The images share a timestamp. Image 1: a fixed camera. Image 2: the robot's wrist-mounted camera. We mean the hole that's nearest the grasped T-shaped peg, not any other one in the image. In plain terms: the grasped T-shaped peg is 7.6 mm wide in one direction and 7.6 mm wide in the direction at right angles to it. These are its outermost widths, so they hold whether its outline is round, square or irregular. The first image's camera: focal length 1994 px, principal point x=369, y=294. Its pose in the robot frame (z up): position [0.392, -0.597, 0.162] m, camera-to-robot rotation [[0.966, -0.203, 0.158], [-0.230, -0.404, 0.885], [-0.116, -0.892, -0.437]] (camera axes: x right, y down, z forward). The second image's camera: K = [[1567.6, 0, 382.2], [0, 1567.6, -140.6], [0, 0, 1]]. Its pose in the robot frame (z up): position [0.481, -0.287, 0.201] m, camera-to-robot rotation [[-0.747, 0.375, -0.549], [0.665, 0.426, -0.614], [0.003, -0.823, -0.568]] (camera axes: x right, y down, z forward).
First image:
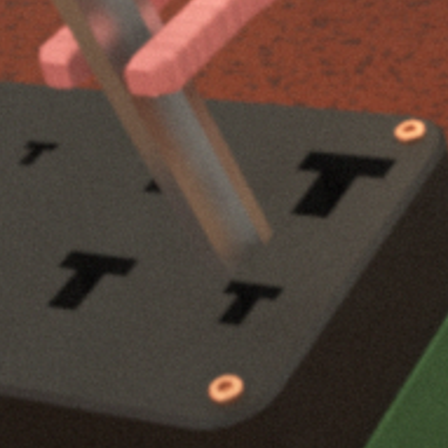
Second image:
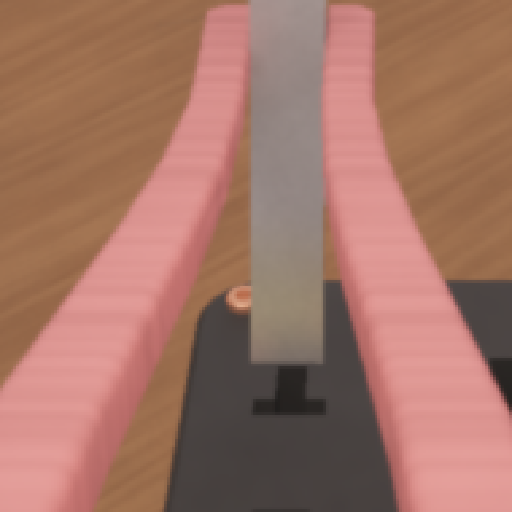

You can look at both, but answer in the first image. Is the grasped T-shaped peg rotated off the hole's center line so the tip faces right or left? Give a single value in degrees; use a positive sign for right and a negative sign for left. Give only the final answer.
7
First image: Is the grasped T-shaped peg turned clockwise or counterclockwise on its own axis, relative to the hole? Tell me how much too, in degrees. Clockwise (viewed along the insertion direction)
1 deg counterclockwise
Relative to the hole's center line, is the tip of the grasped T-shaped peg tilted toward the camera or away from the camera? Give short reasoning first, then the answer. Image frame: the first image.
If it were straight, the grasped T-shaped peg would be seen about 55° from end-on
It's seen about 48° from end-on
Its rear end leans 55 - 48 = 7° toward the camera, so its tip points away from the camera
Final answer: away
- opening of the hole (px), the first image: x=243, y=304
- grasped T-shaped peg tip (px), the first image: x=233, y=253
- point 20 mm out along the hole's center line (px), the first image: x=198, y=174
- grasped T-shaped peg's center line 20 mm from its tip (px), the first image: x=171, y=141
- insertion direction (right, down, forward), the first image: [0.22, 0.76, 0.61]
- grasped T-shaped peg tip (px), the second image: x=288, y=345
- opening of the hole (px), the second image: x=290, y=390
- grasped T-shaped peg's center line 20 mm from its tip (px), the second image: x=288, y=169
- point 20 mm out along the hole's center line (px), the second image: x=287, y=236
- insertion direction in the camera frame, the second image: [0.00, 0.93, 0.36]
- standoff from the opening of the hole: 7.0 mm
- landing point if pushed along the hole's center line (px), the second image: x=289, y=398
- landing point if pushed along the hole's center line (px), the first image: x=248, y=297
